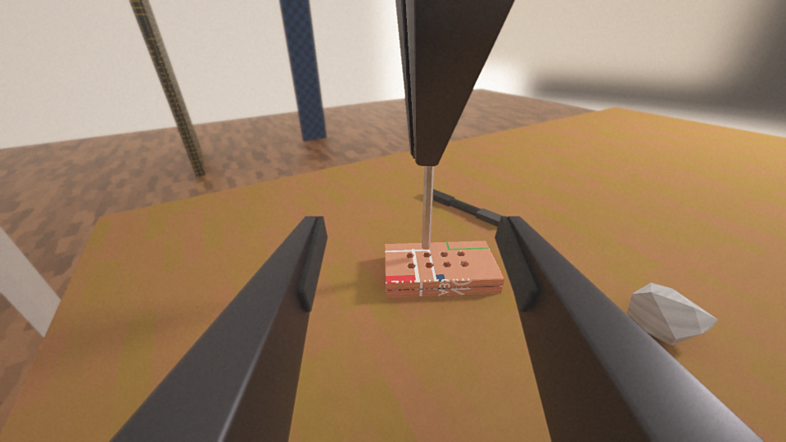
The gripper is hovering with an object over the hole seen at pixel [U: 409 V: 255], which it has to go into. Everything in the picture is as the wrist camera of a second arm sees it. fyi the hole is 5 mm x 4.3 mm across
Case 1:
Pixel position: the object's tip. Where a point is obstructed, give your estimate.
(425, 247)
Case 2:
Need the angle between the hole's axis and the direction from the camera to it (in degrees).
52
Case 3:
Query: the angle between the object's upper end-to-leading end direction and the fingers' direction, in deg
7
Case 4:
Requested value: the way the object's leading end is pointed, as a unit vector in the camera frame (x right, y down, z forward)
[0.02, 0.85, 0.53]
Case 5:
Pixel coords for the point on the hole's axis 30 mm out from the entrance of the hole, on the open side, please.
(410, 209)
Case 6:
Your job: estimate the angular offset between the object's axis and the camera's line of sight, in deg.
53
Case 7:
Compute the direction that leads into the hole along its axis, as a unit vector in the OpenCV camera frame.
[0.01, 0.85, 0.53]
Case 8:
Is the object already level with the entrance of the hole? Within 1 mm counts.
No
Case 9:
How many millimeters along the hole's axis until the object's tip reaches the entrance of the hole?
6 mm
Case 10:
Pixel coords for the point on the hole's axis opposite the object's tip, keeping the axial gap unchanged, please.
(410, 246)
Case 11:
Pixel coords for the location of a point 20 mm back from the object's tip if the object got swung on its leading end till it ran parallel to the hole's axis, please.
(427, 217)
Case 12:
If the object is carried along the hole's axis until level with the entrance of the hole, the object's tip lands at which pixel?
(425, 256)
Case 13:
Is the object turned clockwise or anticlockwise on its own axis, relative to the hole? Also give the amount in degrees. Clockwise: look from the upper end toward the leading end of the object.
Hard to tell from this view: somewhere between 15 deg clockwise and 30 deg anticlockwise. A closer look or another angle would help.
